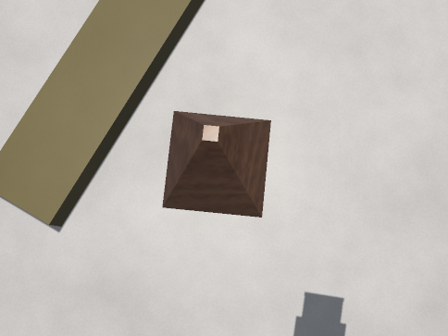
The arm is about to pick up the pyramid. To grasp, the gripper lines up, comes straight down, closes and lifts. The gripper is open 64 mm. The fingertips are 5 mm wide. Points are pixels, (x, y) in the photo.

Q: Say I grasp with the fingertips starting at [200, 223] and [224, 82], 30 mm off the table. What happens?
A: It's held firmly, and lifts cleanly.
